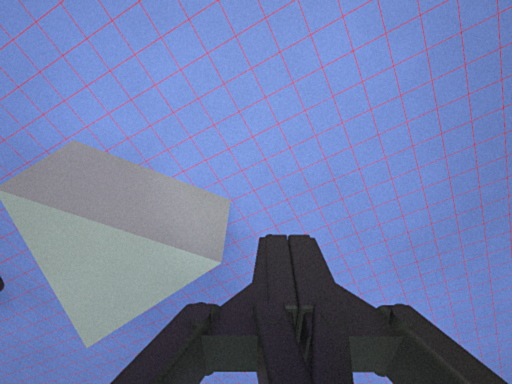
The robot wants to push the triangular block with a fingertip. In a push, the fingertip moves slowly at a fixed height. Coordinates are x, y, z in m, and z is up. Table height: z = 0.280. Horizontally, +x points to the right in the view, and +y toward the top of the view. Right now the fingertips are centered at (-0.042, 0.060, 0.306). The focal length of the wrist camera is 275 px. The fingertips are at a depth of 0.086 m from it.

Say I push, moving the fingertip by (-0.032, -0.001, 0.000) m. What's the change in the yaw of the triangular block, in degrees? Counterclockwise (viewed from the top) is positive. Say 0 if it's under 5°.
8

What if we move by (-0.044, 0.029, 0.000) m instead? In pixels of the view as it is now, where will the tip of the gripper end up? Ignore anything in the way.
(121, 173)

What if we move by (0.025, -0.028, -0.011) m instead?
(342, 287)

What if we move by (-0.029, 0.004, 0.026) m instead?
(168, 322)

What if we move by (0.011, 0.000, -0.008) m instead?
(315, 238)

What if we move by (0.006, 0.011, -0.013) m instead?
(302, 202)

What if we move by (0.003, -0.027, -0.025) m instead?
(283, 259)
